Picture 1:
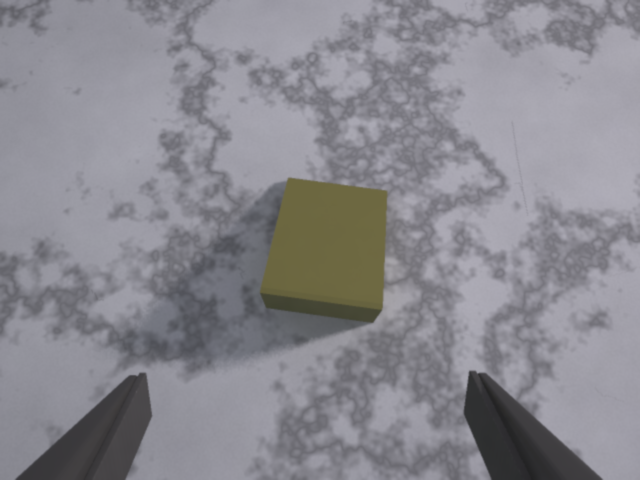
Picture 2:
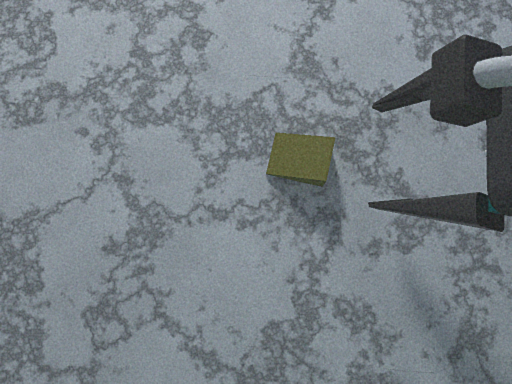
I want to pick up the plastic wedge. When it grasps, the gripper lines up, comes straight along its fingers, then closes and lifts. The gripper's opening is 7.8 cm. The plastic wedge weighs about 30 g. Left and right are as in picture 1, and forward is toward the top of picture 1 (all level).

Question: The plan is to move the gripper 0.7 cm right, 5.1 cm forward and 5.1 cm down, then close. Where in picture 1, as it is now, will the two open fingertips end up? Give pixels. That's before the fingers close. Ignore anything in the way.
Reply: (224, 256) and (431, 255)

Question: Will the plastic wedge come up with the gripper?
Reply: Yes

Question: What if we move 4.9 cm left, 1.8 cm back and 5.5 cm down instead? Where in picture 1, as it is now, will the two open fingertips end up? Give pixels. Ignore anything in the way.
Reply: (45, 455) and (277, 452)

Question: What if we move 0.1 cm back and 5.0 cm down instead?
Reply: (193, 402) and (423, 400)

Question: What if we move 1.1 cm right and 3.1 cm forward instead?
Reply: (203, 273) and (494, 273)

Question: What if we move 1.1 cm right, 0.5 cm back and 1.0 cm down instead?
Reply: (201, 414) and (498, 412)

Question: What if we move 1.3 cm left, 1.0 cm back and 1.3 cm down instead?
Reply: (111, 434) and (406, 431)
